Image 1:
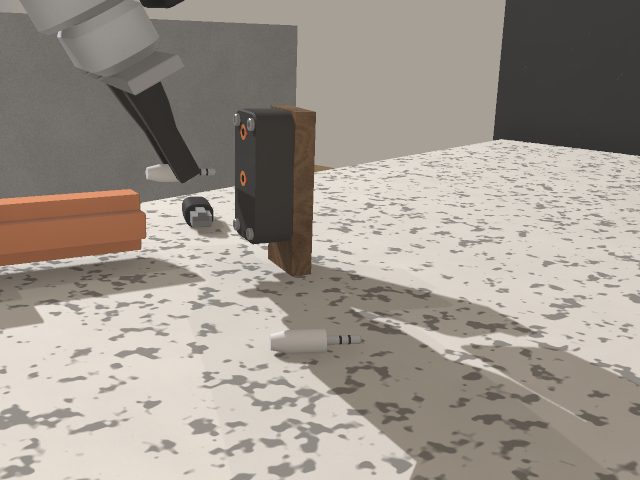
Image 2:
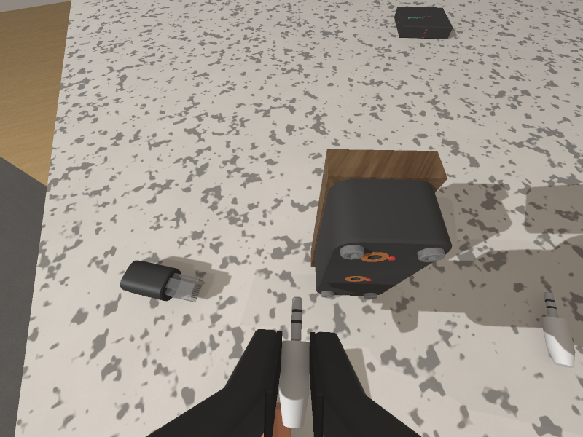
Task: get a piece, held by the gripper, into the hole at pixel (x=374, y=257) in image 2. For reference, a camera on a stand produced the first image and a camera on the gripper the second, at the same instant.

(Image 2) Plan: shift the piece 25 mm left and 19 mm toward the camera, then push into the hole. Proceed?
No. That move goes the wrong way. Move the piece 25 mm right and 19 mm toward the camera. Then slide it straight in.
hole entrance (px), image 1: [243, 132]
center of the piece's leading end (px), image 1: [215, 171]
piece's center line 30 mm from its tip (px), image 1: [156, 173]
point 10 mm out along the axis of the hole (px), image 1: [223, 132]
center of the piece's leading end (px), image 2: [297, 297]
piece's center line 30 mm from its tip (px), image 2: [293, 402]
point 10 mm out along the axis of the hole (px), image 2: [379, 293]
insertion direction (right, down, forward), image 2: [0.04, -0.88, 0.47]
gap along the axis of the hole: 7 mm
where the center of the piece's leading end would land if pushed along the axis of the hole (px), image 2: [297, 276]
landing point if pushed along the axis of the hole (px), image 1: [229, 171]
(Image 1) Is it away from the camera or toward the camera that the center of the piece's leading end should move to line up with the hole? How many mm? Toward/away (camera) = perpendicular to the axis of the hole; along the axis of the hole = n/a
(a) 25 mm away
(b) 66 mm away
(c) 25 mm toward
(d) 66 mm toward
c
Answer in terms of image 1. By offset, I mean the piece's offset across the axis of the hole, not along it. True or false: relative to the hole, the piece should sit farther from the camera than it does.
False
